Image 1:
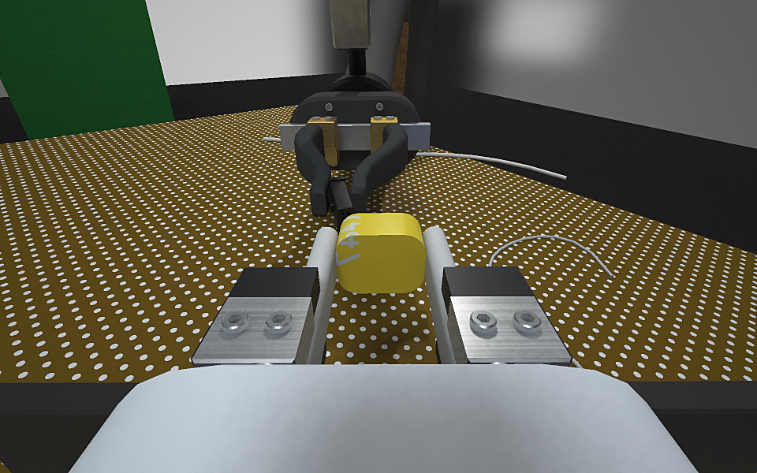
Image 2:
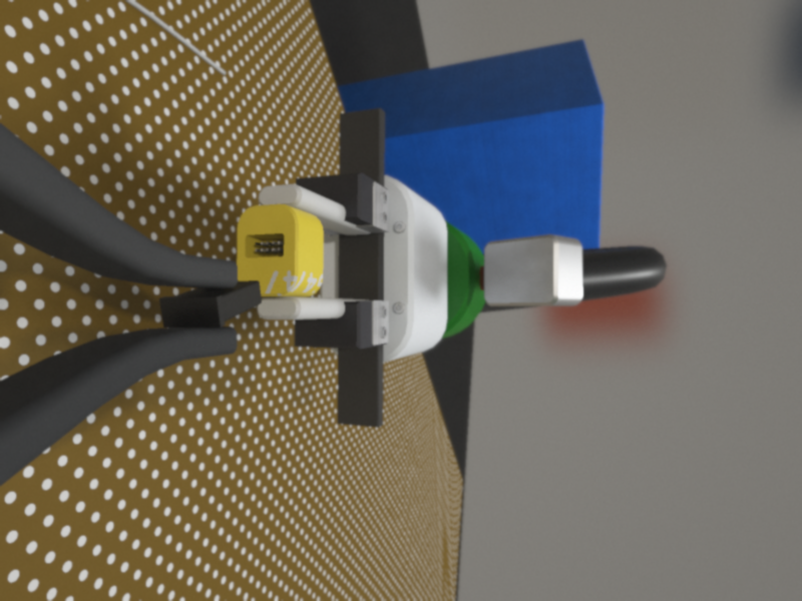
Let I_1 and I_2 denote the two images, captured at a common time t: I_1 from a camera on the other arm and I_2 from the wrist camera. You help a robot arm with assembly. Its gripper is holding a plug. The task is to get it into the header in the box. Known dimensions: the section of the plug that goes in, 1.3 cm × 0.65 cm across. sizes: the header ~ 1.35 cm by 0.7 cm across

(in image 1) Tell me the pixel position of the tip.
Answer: (346, 222)

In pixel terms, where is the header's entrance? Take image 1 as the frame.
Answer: (384, 241)

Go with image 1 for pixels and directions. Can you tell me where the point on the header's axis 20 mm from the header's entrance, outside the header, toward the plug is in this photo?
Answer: (383, 216)

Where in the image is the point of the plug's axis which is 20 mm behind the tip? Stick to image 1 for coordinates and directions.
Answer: (338, 196)

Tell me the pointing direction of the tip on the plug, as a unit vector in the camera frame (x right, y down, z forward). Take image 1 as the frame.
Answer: [0.23, 0.59, -0.77]

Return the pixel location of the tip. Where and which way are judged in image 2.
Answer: (239, 292)

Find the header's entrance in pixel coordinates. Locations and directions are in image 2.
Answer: (264, 245)

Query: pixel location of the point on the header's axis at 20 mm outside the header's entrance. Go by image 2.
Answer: (219, 236)

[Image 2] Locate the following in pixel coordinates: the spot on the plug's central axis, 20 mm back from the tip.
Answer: (197, 309)

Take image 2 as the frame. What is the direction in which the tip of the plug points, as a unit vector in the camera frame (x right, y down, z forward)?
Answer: [0.18, -0.22, 0.96]

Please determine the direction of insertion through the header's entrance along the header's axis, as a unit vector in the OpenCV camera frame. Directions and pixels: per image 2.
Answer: [0.33, 0.02, 0.94]

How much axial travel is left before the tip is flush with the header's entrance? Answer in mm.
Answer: 13 mm

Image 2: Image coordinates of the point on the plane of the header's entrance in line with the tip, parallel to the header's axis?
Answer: (266, 293)

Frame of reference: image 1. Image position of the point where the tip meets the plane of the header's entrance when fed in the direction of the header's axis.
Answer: (342, 239)

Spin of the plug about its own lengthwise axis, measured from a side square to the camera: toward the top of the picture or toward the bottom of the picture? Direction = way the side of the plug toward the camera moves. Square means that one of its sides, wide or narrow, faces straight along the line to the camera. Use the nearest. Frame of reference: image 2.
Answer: Down

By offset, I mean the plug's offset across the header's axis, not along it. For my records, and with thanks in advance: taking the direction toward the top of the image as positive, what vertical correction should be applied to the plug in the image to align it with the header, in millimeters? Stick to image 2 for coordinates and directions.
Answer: +14 mm

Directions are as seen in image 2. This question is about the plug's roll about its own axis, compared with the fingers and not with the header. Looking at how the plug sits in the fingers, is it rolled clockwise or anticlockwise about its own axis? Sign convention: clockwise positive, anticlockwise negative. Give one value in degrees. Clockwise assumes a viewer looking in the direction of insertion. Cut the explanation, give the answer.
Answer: -1.0

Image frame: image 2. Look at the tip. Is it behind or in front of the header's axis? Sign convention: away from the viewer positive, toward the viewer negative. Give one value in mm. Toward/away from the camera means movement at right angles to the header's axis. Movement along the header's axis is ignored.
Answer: -3

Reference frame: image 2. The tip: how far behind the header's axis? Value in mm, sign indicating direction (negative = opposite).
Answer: -3

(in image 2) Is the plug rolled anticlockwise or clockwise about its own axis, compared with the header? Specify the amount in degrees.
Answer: 0.0°

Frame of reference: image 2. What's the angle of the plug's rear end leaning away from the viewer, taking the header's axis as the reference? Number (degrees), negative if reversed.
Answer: -10.2

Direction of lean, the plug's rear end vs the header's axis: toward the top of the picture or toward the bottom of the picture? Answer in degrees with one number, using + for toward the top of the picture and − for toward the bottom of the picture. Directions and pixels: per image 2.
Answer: -12.2

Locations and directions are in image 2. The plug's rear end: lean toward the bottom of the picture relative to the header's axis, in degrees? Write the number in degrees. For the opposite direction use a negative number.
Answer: 12.2
